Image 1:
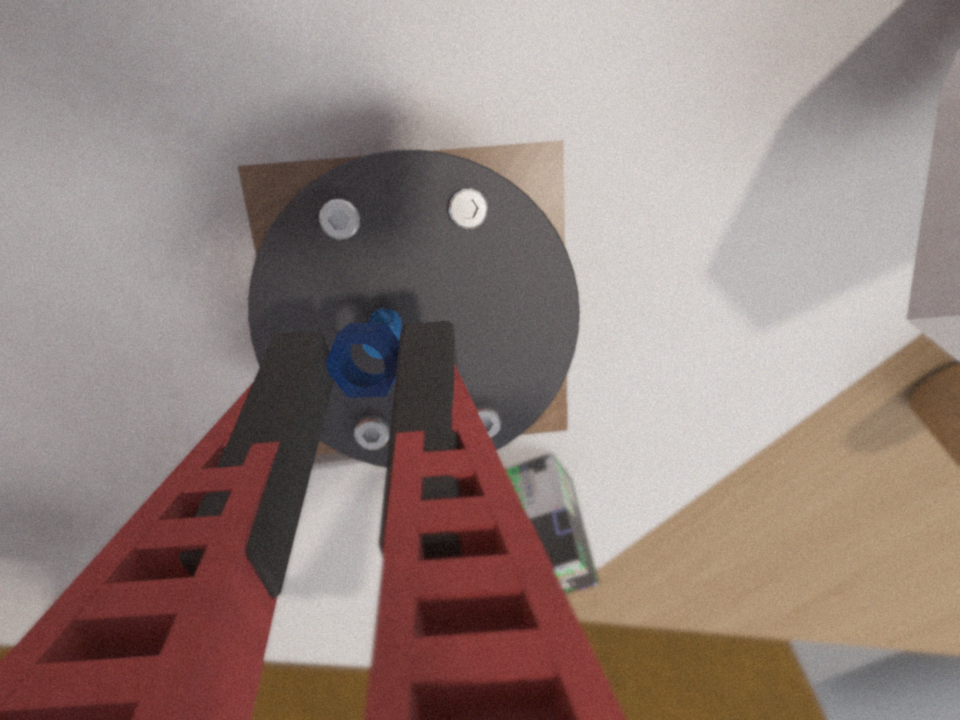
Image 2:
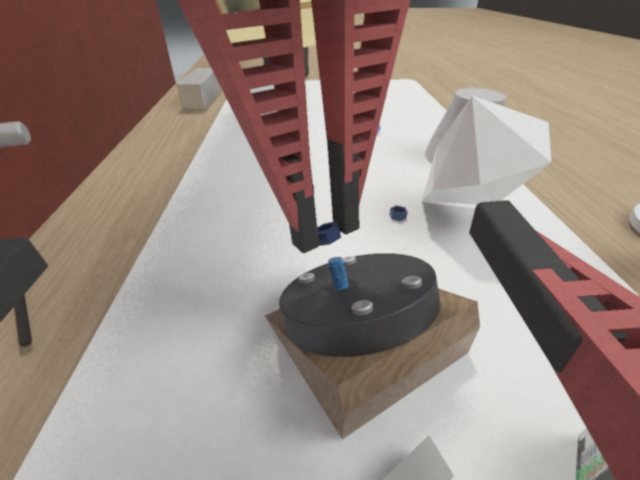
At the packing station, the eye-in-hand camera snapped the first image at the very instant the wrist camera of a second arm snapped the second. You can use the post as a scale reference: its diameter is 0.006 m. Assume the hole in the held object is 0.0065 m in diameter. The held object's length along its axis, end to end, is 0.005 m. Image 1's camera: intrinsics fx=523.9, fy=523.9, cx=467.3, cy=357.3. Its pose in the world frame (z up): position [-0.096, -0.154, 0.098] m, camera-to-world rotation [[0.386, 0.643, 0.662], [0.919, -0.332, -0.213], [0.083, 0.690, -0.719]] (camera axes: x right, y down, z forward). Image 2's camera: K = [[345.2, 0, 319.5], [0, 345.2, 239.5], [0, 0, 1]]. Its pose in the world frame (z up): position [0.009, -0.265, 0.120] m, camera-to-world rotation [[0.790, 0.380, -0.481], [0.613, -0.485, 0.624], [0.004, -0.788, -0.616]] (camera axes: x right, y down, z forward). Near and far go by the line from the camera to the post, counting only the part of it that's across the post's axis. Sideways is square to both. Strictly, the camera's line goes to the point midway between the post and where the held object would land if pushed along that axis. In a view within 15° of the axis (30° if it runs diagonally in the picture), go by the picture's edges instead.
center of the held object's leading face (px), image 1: (371, 353)
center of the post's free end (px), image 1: (379, 341)
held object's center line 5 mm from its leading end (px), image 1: (362, 365)
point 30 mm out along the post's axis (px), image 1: (350, 422)
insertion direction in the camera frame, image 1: [-0.06, -0.32, 0.95]
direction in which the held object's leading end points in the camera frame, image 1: [0.10, -0.34, 0.93]
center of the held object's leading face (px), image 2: (329, 239)
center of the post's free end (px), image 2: (334, 259)
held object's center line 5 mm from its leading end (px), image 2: (324, 227)
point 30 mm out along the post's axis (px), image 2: (317, 180)
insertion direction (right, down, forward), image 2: [0.22, 0.94, 0.27]
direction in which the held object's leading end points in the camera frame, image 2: [0.35, 0.87, 0.35]
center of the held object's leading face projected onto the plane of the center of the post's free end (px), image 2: (333, 258)
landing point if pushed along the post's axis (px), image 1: (377, 338)
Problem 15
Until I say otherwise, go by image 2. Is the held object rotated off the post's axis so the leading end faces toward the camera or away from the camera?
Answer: away
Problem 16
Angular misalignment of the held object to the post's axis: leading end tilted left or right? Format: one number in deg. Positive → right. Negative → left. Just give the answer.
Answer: 8
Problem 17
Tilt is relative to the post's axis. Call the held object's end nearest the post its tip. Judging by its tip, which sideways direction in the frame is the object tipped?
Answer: Right
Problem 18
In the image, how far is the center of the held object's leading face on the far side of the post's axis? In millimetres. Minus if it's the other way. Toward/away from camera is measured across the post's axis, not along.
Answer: 0
